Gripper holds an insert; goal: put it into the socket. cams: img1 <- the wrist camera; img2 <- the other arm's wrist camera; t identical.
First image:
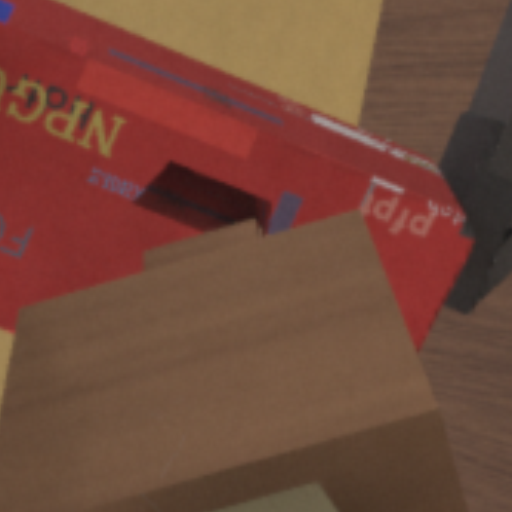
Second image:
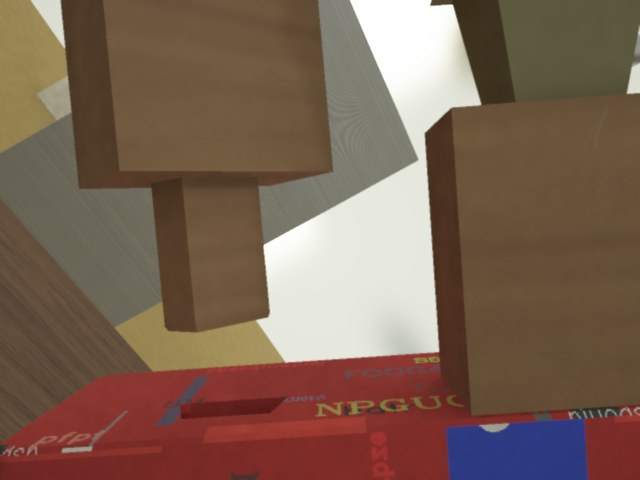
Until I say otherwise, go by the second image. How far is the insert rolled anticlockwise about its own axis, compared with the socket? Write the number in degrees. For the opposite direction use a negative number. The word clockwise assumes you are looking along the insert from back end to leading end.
40

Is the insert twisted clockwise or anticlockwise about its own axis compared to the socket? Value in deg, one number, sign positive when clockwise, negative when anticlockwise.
-40

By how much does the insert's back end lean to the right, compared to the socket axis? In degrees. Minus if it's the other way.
-1

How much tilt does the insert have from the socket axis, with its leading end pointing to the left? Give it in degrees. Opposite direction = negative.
-1

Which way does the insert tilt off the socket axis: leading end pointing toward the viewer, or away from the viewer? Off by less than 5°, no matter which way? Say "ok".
ok

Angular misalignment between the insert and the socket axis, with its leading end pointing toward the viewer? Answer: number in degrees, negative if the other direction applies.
1

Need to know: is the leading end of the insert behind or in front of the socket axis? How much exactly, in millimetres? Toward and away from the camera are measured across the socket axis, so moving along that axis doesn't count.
Behind, 2 mm

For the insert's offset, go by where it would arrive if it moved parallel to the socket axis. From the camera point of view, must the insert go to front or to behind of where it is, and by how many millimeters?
To front, 2 mm
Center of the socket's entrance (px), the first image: (210, 206)
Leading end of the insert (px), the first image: (207, 258)
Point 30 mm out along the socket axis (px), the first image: (221, 333)
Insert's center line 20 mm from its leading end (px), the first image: (217, 355)
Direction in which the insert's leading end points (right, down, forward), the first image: [-0.02, -0.24, 0.97]
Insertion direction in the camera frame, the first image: [-0.01, -0.23, 0.97]
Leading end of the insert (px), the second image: (225, 322)
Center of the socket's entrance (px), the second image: (229, 407)
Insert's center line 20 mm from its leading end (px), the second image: (210, 163)
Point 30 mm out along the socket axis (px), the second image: (210, 163)
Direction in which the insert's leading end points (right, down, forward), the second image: [0.09, 1.00, 0.02]
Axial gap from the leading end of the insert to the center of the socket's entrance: 10 mm
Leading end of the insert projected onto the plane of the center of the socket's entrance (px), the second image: (231, 403)
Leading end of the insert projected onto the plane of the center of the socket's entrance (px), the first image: (204, 220)

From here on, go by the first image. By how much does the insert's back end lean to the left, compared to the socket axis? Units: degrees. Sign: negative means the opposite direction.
-1
